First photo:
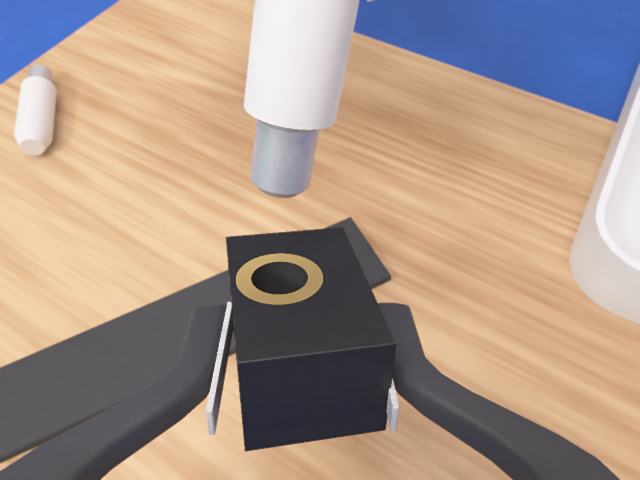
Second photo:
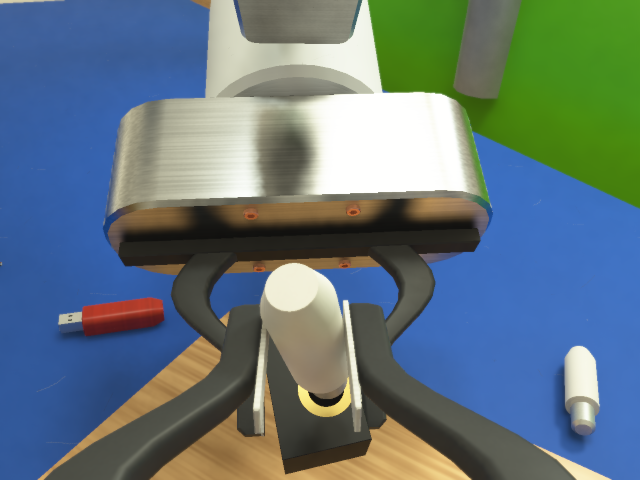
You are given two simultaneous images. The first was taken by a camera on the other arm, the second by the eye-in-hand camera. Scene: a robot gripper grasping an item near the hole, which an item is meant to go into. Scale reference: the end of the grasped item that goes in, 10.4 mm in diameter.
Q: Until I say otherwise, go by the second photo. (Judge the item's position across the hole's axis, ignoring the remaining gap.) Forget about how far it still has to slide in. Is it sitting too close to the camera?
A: Yes
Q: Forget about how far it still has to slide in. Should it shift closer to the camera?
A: No
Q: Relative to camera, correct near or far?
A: Far
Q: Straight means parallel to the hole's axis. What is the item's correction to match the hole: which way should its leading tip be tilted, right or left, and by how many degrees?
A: Left, 9 degrees
